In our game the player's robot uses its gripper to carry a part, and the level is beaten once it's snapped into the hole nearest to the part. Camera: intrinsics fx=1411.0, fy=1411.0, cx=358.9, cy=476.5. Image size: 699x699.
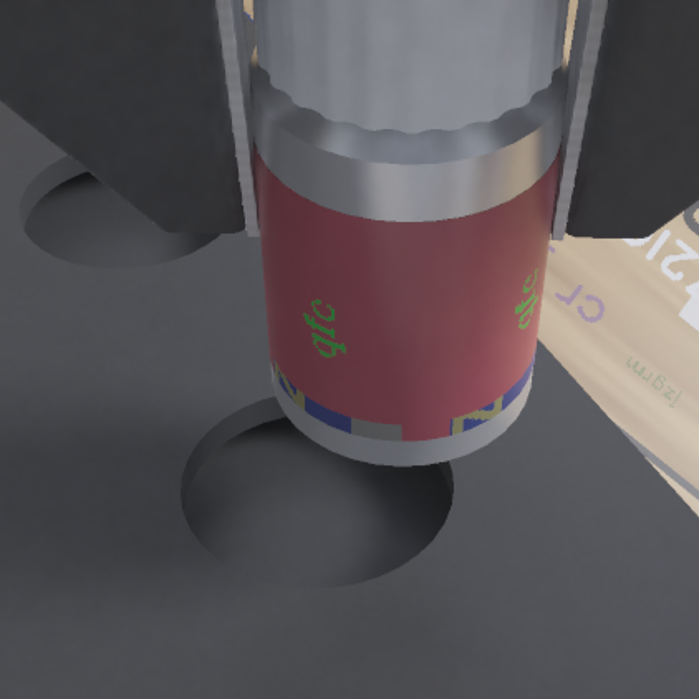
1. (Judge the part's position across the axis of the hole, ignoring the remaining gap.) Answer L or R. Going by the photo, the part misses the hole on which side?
R
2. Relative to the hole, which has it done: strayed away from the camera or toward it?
toward
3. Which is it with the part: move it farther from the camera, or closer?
Move it farther from the camera, 4 mm.
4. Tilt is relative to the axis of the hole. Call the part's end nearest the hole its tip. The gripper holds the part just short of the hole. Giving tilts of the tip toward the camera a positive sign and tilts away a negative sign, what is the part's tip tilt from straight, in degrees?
-3°
